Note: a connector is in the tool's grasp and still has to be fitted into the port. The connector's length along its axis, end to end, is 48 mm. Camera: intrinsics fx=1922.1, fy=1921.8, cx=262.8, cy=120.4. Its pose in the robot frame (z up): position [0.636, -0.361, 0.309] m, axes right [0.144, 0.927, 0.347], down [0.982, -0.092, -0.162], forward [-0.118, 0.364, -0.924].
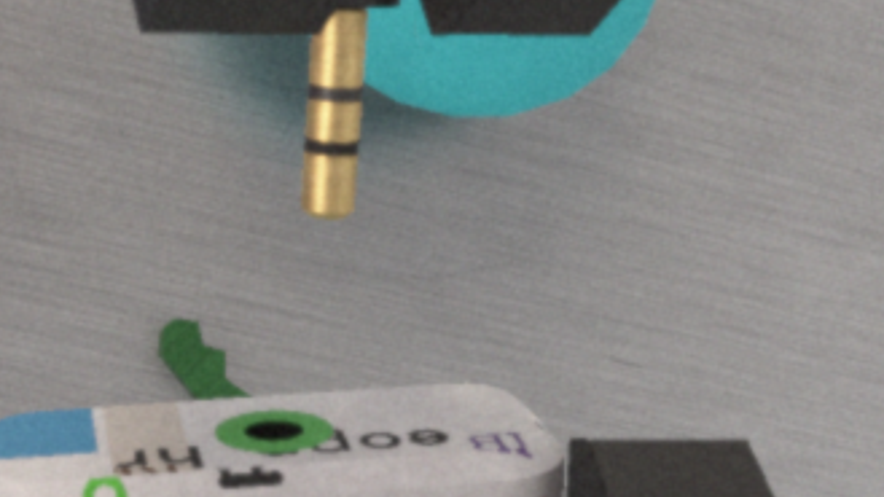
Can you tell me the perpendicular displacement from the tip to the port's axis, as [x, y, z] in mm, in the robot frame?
[-1.1, -2.7, -3.1]
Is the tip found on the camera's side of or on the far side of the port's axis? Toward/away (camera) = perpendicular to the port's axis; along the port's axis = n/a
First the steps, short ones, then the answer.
Tip at [326, 215], port at [274, 431]
Gap along the axis ≈ 15.4 mm
Pushed straight in, it lands at [330, 441]
Its miss has a component of 10.7 px towards the camera
Scale that way ≈ 5.32 px/mm
Offset = 10.7 / 5.32 = 2.0 mm
Answer: Camera's side
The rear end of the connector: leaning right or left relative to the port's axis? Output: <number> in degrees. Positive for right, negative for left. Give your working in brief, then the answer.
Tip at [326, 215]
10 mm back along its center line: [337, 63]
If it were straight, that would be at [324, 63]
The difference has a component of 12.5 px right
At about 15.64 px/mm, that's 12.5 / 15.64 = 0.8 mm
Its rear end leans asin(0.8 / 10) = 5° that way, so its tip points left
Answer: 5
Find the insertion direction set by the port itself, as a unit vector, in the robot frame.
[0.94, 0.00, -0.33]
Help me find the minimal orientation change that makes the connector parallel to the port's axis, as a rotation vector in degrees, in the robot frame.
[2, 0, 5]
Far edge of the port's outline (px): [274, 420]
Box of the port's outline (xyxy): [243, 420, 304, 442]
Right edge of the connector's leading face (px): [345, 216]
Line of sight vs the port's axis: 70 degrees
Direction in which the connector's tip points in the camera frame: [-0.06, 0.98, 0.16]
